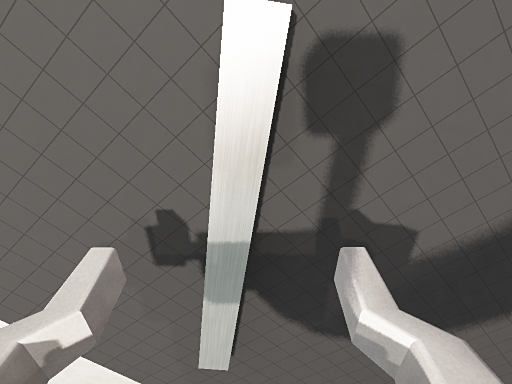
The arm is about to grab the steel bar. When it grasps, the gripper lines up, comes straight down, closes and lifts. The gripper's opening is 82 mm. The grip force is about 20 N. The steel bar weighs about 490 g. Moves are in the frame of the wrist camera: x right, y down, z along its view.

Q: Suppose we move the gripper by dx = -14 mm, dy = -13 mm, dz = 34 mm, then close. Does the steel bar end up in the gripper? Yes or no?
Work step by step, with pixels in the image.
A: Open fingertips: (125, 222) and (289, 221)
Their height above the table: 6 mm
Way in: clear.
The fingers overlap it by 7 mm from their tips.
Width at the pads: 21 mm
Once gripped, the pads press on it head-on.
Weight: about 490 g
Center of mass: (228, 248), 18 mm horizontally from the middle of where it's gripped
The pads can hold that.
Answer: Yes
